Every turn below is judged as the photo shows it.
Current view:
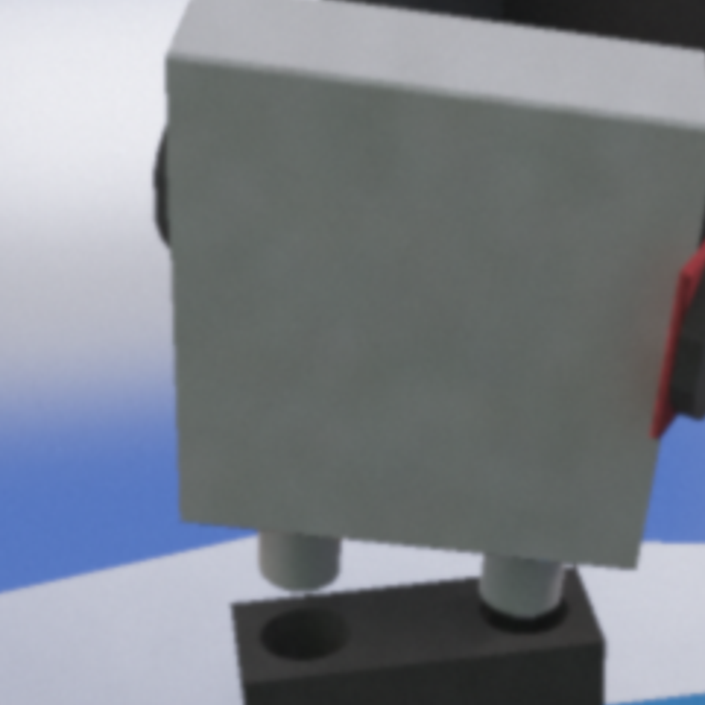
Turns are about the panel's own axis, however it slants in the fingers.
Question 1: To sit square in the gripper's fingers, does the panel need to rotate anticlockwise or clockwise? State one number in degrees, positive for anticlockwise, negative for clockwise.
-22
